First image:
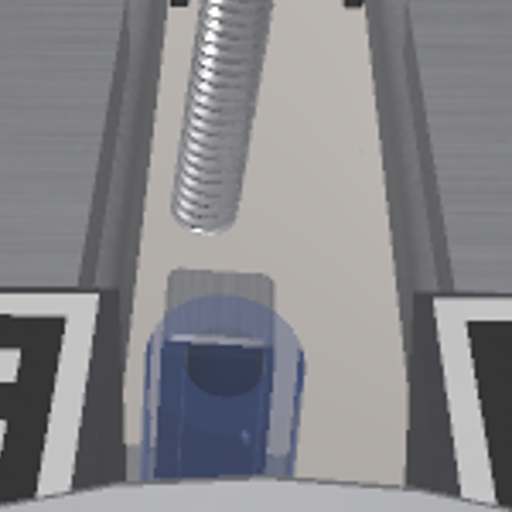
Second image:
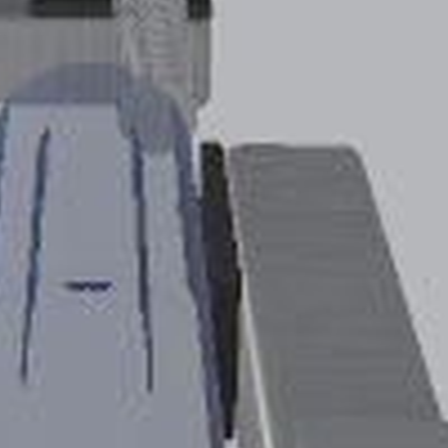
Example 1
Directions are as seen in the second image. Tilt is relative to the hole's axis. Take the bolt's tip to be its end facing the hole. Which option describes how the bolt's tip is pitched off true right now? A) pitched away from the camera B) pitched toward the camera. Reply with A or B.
A

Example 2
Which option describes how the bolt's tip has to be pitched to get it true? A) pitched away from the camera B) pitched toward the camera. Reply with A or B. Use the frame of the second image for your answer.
B

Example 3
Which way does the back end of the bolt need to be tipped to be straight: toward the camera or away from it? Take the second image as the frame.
The back end needs to be tipped away from the camera.

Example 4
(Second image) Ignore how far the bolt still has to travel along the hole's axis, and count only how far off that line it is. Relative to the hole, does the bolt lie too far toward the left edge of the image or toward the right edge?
It lies too far toward the right edge.

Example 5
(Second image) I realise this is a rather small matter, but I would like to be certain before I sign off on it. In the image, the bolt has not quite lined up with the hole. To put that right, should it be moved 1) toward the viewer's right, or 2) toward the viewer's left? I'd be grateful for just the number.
2

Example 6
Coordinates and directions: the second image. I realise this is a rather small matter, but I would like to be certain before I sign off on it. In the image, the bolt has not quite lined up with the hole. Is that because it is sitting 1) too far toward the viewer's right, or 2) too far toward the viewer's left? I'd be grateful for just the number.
1

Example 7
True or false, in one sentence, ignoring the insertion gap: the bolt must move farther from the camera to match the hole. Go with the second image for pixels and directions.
False, it must not move farther from the camera.

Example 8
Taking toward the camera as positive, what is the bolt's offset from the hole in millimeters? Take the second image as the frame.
-4 mm
